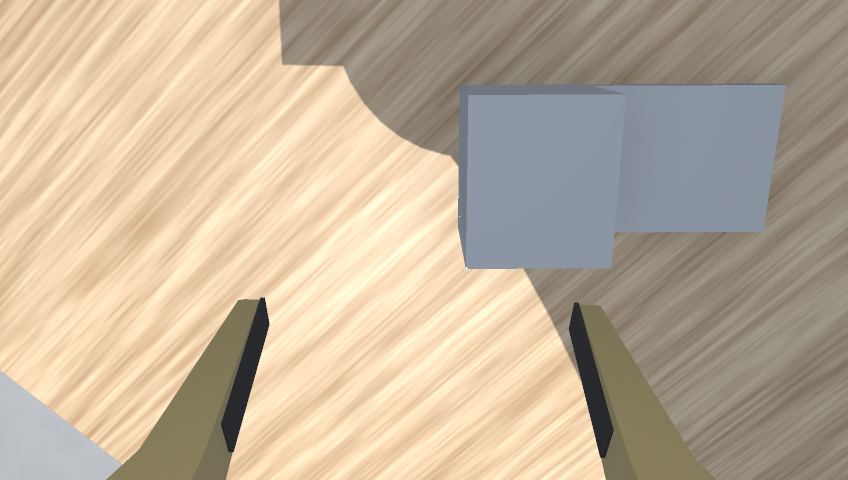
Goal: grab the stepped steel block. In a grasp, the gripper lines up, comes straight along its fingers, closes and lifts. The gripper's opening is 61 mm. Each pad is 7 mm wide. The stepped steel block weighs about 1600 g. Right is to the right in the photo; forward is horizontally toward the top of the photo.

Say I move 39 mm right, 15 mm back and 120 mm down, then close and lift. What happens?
It swings in the fingers, since they grip too far from its center of mass.

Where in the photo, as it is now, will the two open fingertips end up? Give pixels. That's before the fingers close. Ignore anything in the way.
(442, 222) and (600, 224)

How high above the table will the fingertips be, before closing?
25 mm

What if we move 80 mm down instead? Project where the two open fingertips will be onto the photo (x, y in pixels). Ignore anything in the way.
(326, 211) and (516, 214)

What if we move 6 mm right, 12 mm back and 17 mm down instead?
(316, 330) and (579, 334)
